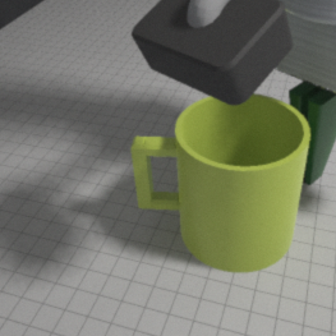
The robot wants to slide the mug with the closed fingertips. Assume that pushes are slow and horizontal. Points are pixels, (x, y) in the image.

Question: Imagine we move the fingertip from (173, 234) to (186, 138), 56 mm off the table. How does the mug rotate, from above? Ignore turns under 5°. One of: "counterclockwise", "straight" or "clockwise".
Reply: clockwise
